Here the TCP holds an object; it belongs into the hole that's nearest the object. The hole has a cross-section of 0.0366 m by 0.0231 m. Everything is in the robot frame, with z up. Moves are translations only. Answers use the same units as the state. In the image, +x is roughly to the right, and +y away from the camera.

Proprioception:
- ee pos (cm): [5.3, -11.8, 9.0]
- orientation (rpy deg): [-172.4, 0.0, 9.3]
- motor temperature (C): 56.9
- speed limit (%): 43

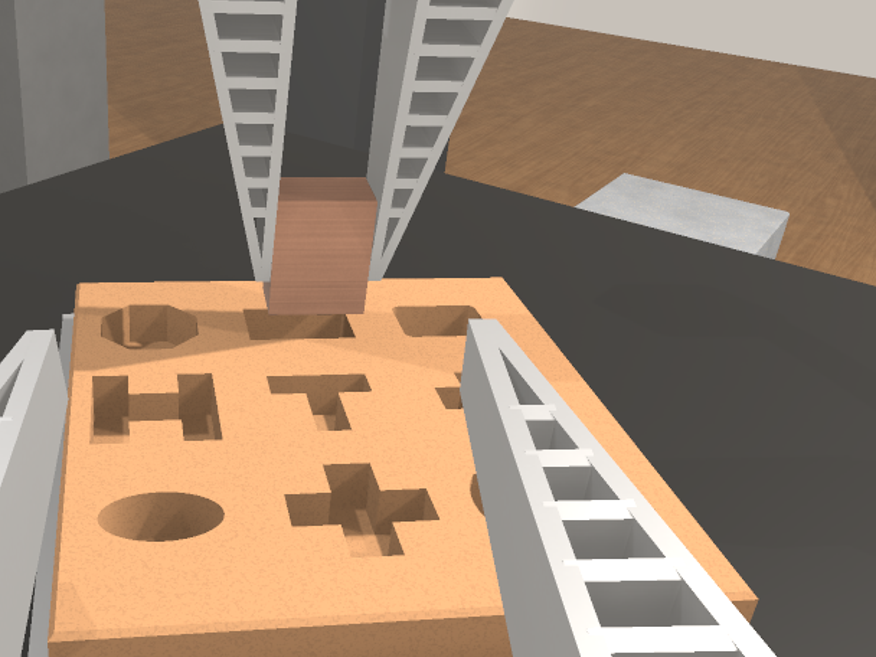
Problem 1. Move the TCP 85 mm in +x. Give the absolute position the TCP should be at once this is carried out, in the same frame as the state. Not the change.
[13.8, -11.8, 9.0]
